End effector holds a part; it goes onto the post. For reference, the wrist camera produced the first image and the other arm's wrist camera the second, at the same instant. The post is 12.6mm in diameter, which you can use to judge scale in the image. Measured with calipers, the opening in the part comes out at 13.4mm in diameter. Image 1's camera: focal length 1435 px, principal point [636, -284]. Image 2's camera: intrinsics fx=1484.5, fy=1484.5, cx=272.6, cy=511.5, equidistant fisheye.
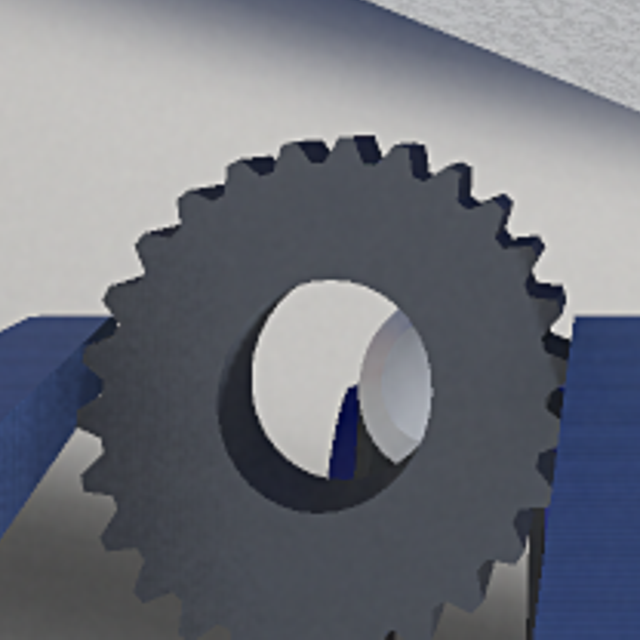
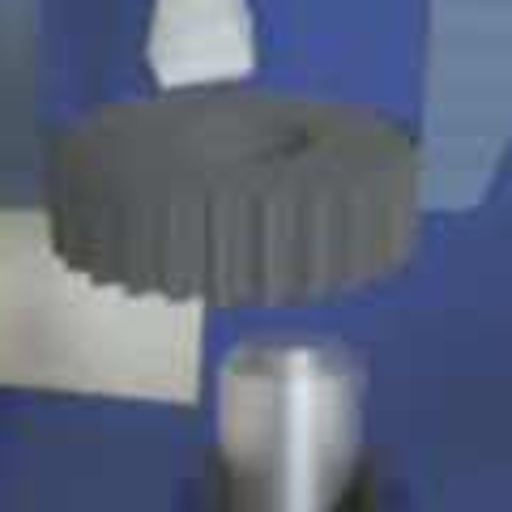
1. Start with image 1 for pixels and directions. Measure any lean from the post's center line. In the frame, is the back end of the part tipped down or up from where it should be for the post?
down
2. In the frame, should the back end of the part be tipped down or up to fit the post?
up
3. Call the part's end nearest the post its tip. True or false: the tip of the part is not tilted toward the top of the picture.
False
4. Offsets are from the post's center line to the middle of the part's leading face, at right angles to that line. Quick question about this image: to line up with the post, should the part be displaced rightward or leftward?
It should be displaced rightward.
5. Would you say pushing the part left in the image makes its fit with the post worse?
Yes
